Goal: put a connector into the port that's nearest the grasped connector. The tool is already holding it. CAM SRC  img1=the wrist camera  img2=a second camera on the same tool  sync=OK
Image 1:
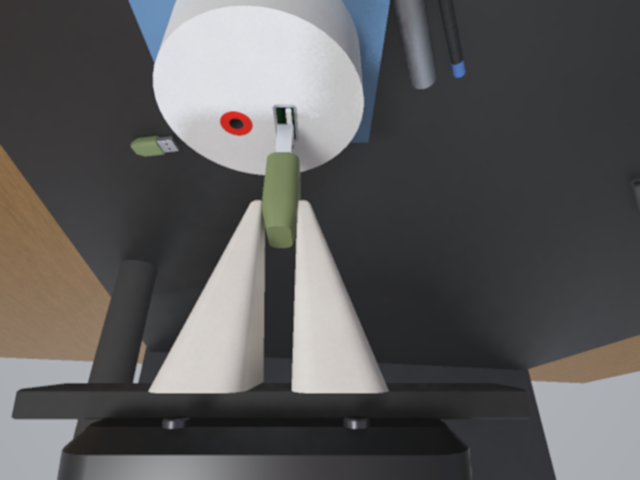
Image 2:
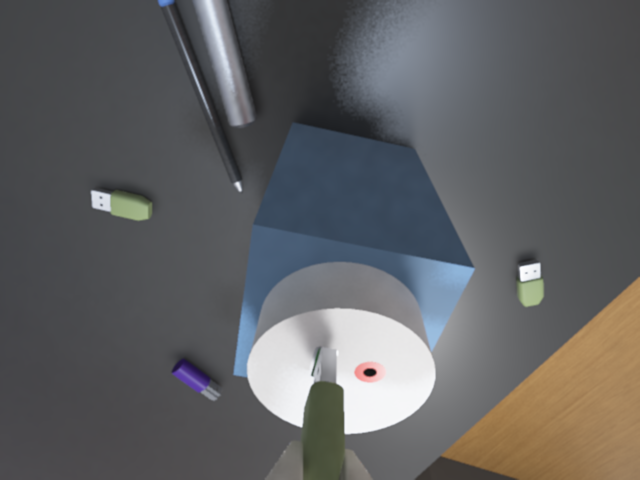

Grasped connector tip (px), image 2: [325, 361]
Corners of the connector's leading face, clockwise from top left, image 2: [321, 346], [337, 348], [328, 375], [313, 373]
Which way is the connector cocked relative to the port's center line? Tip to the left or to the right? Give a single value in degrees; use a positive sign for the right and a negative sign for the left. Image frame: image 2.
0.0
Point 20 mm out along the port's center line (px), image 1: [282, 177]
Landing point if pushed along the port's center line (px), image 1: [287, 133]
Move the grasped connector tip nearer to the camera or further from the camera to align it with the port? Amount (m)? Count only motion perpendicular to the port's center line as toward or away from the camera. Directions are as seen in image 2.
Further, 0.0039 m
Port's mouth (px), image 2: [322, 364]
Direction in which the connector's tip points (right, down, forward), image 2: [0.05, -0.55, 0.84]
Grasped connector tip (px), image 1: [286, 139]
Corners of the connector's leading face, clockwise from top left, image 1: [277, 123], [293, 123], [295, 153], [280, 153]
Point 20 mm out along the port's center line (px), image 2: [319, 427]
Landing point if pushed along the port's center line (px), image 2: [325, 355]
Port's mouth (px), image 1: [286, 123]
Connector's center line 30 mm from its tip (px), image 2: [320, 470]
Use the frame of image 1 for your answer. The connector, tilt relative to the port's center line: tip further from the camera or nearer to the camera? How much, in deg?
Further, 1.3°
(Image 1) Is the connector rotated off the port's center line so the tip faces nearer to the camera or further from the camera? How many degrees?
Further, 1.3°
